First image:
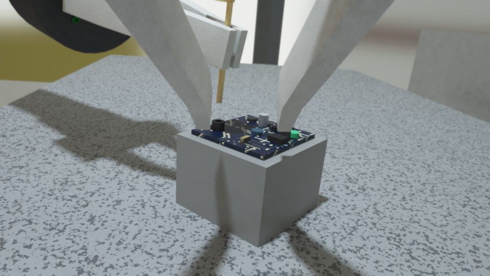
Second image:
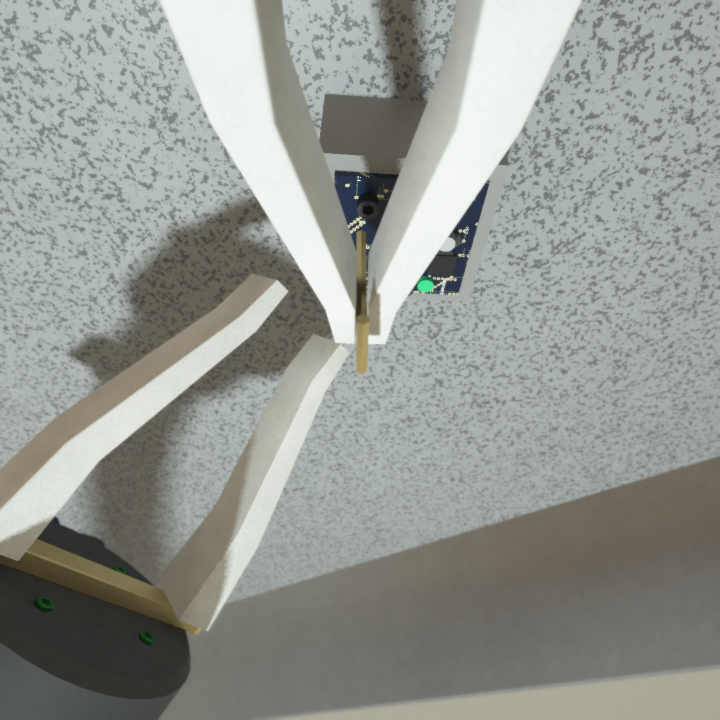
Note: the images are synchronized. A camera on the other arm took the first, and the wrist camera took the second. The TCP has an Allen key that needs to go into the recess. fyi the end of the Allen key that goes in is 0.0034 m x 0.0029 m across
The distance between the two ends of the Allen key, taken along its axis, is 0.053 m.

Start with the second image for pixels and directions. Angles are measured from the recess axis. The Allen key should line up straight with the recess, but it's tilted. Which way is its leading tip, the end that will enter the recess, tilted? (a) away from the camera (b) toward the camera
b

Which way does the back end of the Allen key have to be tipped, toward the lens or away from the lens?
Toward the lens

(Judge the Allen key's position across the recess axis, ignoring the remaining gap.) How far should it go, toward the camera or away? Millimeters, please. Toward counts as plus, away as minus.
+1.4 mm

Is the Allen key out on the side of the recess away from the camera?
Yes

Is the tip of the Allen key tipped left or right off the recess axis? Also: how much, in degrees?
Left, 0.5 deg
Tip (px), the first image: (219, 102)
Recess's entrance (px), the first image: (218, 120)
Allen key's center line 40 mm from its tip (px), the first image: (227, 24)
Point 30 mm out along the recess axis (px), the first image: (221, 65)
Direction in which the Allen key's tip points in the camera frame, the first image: [-0.13, 0.92, 0.36]
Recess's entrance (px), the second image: (367, 210)
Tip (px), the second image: (361, 233)
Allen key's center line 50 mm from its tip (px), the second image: (361, 360)
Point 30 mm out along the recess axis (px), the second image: (367, 269)
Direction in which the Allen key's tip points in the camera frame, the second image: [0.00, -0.80, 0.60]
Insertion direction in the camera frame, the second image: [0.01, -0.76, 0.65]
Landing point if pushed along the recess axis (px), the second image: (361, 213)
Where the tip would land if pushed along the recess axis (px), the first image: (217, 122)
